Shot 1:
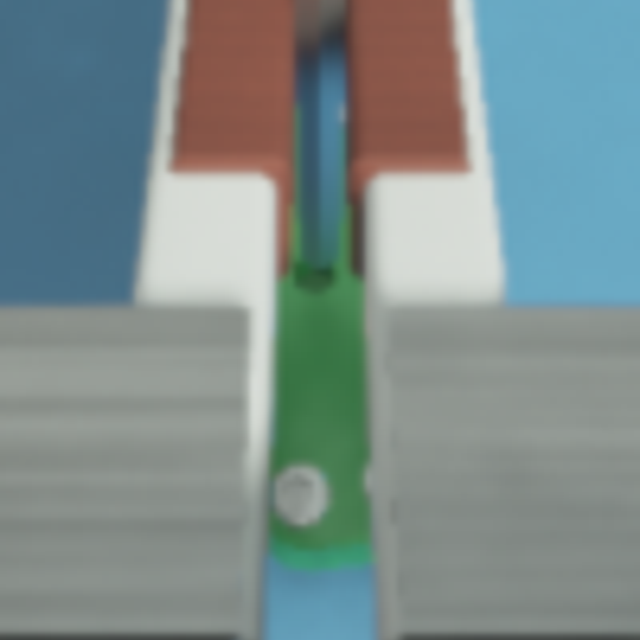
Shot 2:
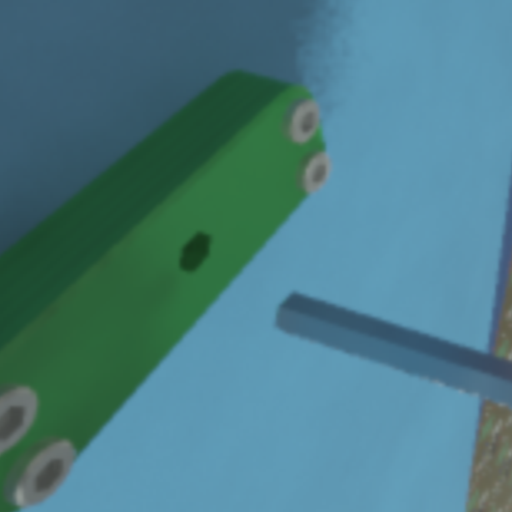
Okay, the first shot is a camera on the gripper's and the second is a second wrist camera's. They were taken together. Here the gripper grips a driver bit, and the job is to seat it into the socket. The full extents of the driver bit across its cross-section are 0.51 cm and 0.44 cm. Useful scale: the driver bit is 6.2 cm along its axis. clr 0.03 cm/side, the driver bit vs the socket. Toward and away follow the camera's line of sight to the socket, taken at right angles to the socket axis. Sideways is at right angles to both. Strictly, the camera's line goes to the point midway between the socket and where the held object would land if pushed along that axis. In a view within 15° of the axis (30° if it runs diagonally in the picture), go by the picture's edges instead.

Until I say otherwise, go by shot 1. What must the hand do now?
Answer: Roll the driver bit 7 deg counterclockwise, as seen from its rear end. Shift the driver bit 0.6 mm left and 3.5 mm away from the camera. Then push it straight in.

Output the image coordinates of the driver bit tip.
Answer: (319, 249)

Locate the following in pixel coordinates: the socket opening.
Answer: (314, 273)

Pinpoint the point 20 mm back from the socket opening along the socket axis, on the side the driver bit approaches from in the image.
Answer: (314, 203)

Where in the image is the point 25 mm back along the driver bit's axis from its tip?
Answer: (319, 147)

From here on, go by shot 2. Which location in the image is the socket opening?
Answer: (195, 252)

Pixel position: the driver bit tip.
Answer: (285, 311)

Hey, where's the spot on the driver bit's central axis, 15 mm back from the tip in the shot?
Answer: (398, 347)

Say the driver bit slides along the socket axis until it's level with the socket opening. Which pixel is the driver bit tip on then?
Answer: (175, 274)

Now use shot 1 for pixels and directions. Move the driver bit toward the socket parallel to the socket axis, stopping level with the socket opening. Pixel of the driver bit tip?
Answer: (319, 301)
